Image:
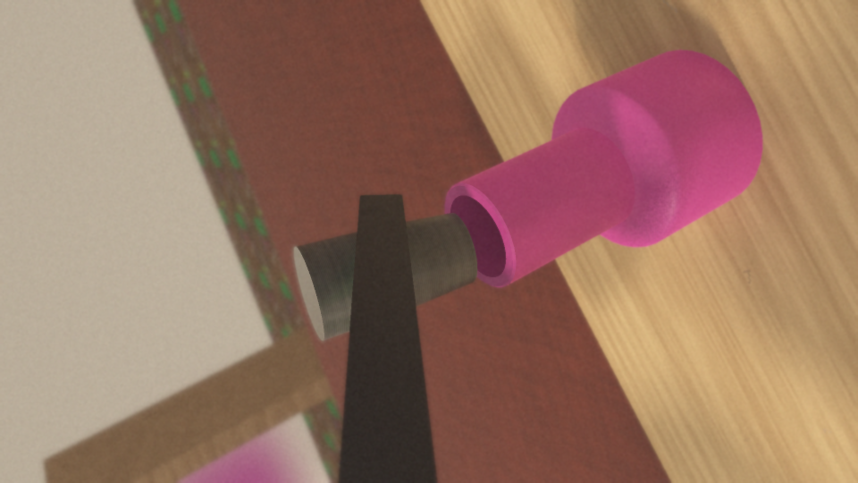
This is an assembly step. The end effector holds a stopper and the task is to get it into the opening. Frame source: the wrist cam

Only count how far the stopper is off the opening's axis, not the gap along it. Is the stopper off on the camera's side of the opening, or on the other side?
the other side
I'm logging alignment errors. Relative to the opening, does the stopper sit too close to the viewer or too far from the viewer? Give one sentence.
It sits too far from the viewer.
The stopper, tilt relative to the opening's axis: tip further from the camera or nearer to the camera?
Nearer
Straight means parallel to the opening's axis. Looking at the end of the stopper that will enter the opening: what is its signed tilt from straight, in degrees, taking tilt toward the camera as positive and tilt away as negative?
7°
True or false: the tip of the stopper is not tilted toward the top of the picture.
True
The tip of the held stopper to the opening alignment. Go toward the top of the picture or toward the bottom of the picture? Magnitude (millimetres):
0.6 mm up
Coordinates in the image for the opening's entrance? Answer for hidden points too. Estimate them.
[477, 236]
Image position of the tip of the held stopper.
[460, 248]
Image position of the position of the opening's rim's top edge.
[456, 197]
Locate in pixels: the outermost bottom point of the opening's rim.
[497, 276]
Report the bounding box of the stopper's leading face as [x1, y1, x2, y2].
[445, 212, 477, 283]
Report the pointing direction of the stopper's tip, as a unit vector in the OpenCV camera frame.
[0.92, -0.27, 0.30]
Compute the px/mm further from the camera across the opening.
2.5
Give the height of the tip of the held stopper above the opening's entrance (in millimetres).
3.3
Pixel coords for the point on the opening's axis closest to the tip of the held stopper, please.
[463, 243]
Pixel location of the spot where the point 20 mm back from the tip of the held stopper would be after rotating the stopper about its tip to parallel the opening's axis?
[372, 292]
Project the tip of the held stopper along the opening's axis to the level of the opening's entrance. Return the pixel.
[474, 241]
